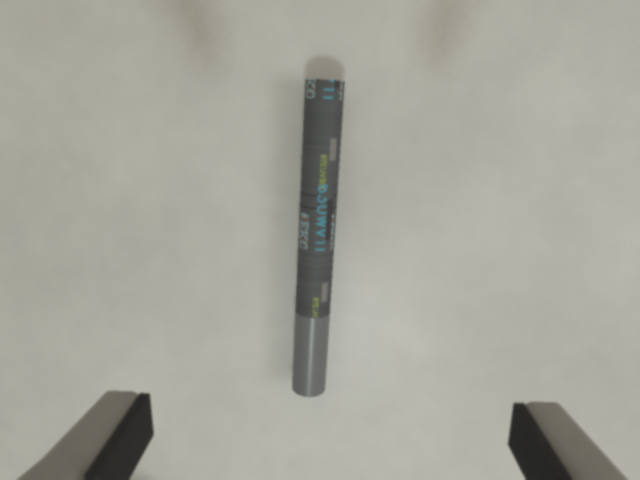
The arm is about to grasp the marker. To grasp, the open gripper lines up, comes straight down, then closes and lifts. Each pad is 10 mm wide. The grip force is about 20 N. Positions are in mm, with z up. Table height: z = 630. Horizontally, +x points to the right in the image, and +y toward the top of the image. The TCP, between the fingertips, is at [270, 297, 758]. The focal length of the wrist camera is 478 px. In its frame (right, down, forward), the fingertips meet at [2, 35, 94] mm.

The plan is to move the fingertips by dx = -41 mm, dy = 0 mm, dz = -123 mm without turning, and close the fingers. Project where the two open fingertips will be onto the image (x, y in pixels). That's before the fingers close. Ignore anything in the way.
[162, 240] and [318, 243]

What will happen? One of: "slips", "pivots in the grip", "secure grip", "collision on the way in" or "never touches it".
collision on the way in
